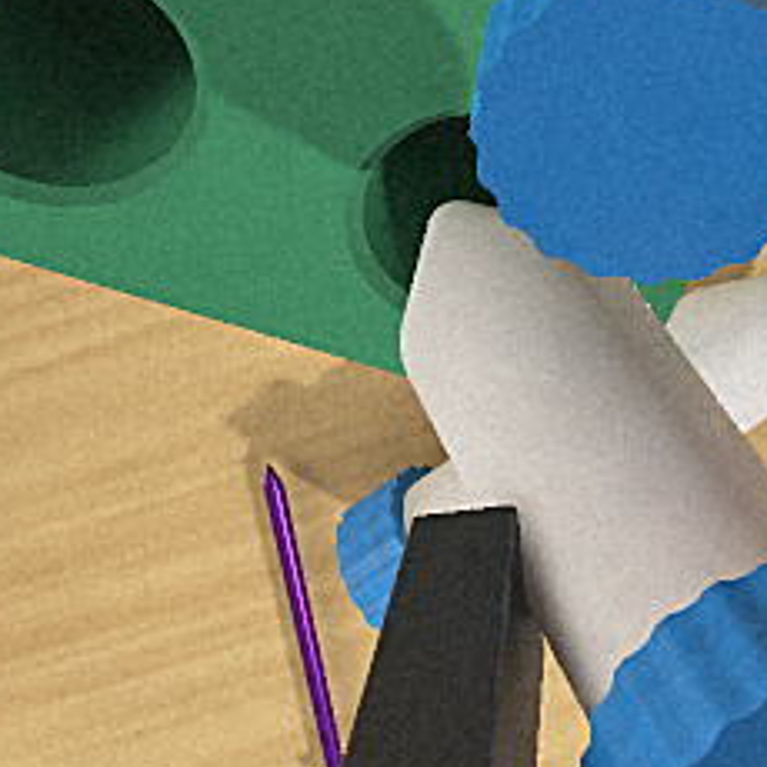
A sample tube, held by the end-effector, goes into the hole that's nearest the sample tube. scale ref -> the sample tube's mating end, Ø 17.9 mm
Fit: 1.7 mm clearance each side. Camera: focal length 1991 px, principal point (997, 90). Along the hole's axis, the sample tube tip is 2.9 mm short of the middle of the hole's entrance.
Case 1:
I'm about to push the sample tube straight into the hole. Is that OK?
No. Swing the sample tube's rear end 20.9° left and 6.8° away from the camera, pivoting on its leading end. Shift the sample tube 2.9 mm right and 1.9 mm away from the camera. Then guide it straight in.
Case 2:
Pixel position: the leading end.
(454, 223)
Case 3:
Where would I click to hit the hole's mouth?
(489, 226)
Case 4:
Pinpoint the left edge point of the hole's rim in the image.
(360, 211)
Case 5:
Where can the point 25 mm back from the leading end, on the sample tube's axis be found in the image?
(553, 382)
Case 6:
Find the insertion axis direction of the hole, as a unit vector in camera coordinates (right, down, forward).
[-0.14, -0.50, 0.85]
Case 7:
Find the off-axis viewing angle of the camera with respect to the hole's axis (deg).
34.3°
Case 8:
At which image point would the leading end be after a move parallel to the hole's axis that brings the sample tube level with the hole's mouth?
(457, 204)
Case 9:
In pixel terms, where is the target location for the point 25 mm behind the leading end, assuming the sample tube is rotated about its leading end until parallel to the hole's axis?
(424, 415)
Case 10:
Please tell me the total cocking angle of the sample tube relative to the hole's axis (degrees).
21.9°
